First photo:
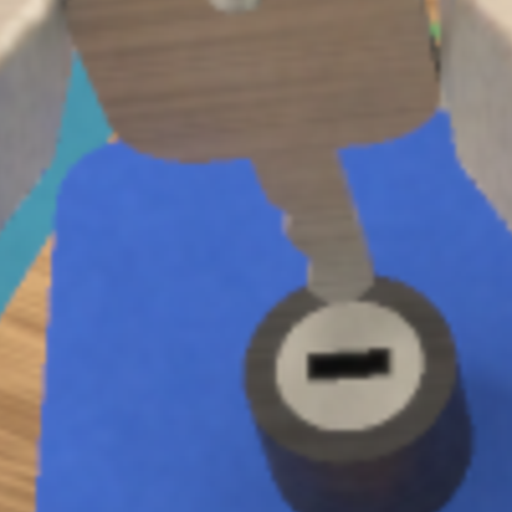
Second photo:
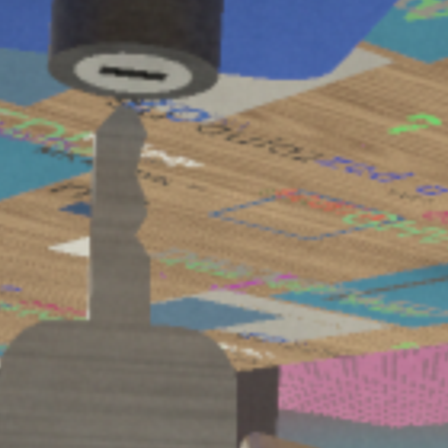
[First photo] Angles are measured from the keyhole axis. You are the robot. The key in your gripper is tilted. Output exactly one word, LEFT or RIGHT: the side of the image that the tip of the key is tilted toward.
RIGHT
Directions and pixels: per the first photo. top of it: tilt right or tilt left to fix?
right
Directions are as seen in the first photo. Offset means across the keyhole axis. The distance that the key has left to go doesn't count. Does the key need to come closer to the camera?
Yes.
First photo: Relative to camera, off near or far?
Far
